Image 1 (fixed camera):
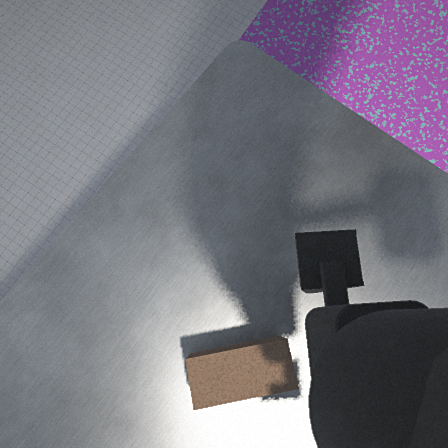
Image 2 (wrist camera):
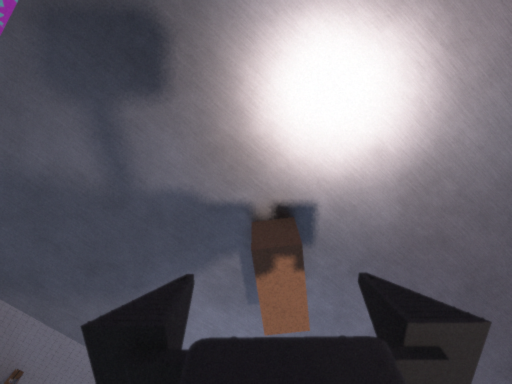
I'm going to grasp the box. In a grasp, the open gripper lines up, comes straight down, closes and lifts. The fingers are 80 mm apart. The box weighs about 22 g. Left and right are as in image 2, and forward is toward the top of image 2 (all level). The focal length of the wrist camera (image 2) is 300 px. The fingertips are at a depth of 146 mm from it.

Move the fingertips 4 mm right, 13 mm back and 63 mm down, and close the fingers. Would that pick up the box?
Yes.

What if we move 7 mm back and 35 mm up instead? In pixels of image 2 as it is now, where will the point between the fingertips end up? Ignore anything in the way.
(282, 347)

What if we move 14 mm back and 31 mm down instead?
(272, 265)

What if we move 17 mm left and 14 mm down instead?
(241, 261)

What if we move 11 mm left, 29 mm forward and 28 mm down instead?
(253, 201)

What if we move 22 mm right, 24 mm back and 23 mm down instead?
(310, 288)

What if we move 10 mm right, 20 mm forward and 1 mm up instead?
(298, 242)

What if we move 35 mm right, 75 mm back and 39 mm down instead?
(320, 334)

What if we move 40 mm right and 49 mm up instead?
(406, 367)
